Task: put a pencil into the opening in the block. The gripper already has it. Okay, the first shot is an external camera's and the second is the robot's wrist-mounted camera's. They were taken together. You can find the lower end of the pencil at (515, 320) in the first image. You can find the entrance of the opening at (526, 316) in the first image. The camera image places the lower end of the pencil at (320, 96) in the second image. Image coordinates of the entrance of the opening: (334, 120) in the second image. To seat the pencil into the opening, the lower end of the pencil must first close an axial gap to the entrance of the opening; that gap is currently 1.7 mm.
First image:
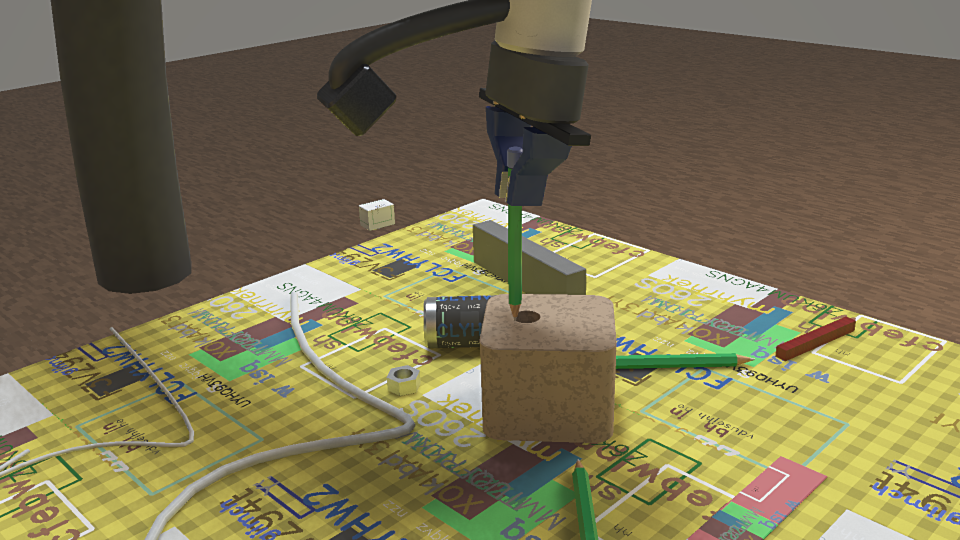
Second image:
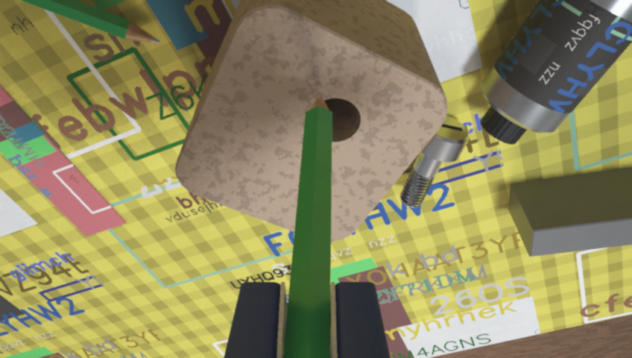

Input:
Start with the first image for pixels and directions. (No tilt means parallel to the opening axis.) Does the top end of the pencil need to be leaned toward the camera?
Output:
No
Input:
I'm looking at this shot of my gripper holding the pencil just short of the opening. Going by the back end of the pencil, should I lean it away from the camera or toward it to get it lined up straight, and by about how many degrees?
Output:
Away from the camera, 2°
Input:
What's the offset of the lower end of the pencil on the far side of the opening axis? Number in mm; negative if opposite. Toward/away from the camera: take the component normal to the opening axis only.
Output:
-8
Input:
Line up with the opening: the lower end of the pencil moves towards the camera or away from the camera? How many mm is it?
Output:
away, 8 mm
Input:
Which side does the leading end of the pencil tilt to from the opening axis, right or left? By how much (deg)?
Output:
left, 1°
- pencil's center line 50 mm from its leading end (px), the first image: (515, 243)
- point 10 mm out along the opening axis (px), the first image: (526, 301)
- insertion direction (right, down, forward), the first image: [0.03, 0.91, 0.41]
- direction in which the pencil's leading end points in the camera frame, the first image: [0.02, 0.90, 0.43]
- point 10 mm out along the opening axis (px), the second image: (335, 138)
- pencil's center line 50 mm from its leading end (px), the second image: (314, 207)
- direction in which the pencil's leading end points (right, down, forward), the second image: [0.03, -0.63, 0.77]
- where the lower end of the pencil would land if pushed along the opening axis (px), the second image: (320, 93)
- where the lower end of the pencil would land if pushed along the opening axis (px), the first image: (515, 323)
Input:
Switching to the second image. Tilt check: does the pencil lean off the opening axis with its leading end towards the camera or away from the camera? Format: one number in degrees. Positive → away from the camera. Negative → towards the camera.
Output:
0
